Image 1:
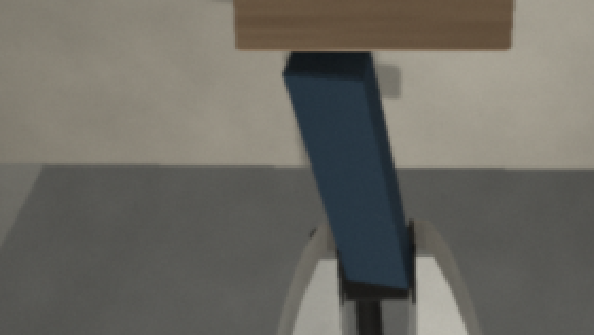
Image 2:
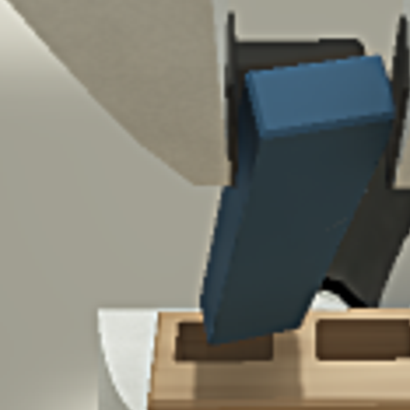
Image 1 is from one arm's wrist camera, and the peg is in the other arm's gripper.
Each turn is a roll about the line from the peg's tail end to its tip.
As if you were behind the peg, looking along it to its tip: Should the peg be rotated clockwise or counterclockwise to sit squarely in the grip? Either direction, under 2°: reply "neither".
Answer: clockwise

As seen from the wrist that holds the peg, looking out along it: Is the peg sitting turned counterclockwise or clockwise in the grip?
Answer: counterclockwise

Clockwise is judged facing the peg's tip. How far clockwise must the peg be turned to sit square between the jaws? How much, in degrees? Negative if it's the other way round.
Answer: -14
